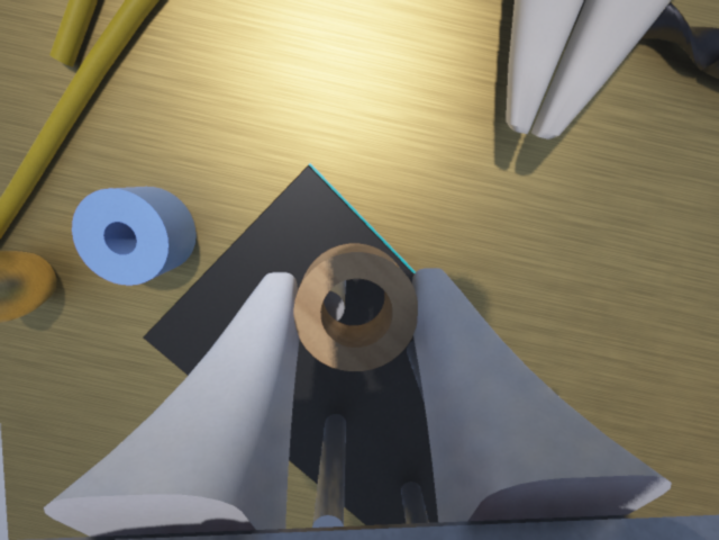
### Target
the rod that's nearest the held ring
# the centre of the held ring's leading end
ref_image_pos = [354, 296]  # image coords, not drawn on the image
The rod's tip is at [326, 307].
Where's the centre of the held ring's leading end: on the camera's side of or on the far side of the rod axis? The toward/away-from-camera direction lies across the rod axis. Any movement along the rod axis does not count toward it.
camera's side

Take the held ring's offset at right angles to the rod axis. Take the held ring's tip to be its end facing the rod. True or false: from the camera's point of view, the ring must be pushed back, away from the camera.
True

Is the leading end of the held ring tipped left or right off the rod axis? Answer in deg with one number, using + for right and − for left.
-2

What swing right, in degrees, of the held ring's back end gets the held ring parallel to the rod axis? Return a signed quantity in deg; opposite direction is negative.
-2

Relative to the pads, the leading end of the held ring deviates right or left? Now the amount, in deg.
2° left
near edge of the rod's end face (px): [328, 290]
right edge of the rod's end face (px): [344, 309]
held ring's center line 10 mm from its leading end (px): [356, 309]
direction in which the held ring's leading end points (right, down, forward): [-0.06, -0.20, 0.98]
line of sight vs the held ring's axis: 16°
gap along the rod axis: 2 mm
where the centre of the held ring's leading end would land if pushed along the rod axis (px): [354, 294]
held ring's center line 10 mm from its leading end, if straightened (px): [354, 309]
